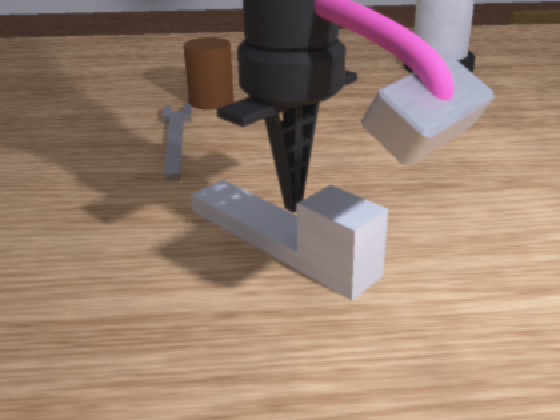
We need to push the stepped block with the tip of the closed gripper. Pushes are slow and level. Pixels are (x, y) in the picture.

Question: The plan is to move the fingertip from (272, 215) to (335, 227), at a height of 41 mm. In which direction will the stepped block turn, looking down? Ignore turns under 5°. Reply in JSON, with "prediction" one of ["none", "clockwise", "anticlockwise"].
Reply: {"prediction": "anticlockwise"}
